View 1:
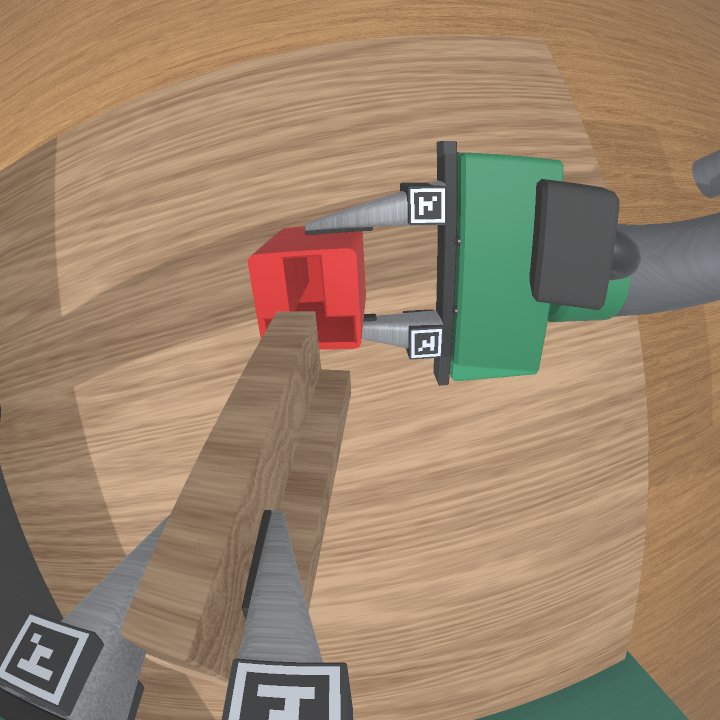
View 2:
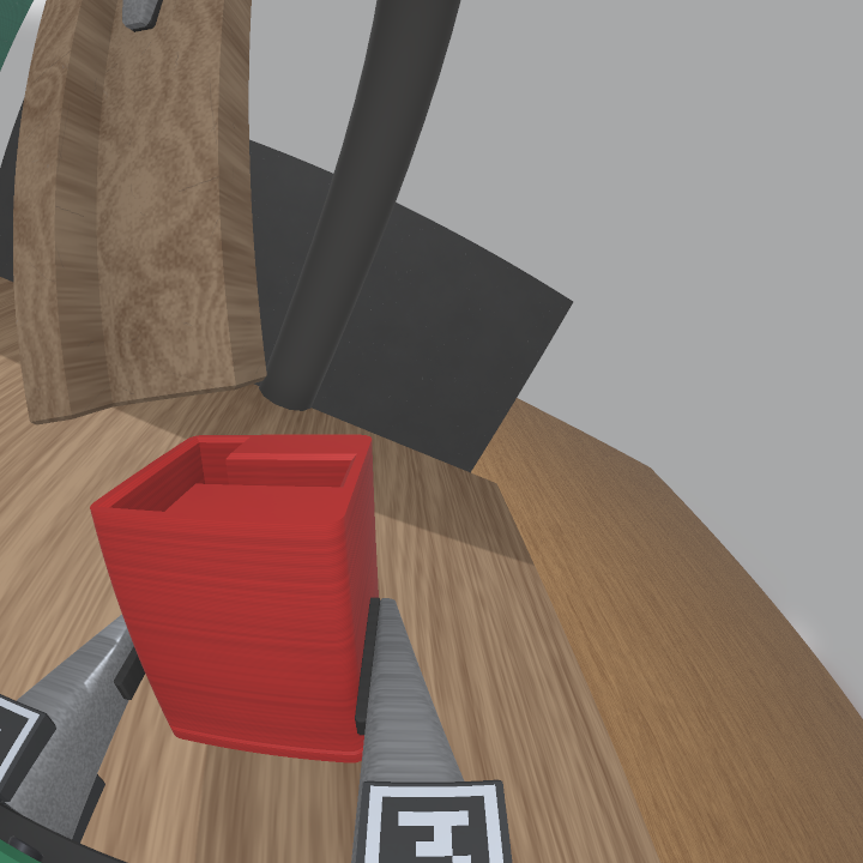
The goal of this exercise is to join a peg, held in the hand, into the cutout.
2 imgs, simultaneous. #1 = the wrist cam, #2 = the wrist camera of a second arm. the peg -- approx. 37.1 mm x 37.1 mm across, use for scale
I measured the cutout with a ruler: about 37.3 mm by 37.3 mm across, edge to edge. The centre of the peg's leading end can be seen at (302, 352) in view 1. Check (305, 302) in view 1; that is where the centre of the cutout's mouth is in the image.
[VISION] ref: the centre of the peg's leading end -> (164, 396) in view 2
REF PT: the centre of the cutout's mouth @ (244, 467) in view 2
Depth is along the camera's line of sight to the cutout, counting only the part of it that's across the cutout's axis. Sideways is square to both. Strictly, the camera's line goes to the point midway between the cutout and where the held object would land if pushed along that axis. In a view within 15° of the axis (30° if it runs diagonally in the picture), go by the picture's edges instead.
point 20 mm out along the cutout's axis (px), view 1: (295, 323)
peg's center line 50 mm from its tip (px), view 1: (265, 448)
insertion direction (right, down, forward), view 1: [0.07, -0.51, 0.86]
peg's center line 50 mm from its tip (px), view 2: (149, 142)
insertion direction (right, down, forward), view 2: [0.00, 0.96, 0.28]
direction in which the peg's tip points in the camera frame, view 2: [0.09, 0.97, 0.22]
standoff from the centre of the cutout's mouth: 13.3 mm
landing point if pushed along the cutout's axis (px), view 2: (174, 464)
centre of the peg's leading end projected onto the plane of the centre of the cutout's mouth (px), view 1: (307, 337)
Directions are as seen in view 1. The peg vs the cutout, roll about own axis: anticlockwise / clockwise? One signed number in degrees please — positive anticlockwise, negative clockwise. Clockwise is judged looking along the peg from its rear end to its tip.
-2
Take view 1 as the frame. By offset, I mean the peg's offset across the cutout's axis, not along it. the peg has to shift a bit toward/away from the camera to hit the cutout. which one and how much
toward, 14.1 mm
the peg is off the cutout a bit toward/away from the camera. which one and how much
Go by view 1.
away, 14.1 mm
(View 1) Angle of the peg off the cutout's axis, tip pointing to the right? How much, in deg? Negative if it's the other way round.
1
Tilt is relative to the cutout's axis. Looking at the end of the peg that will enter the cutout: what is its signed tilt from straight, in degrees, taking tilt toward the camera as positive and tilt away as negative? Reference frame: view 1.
6°
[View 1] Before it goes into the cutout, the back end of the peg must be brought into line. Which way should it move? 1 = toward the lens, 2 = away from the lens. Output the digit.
1
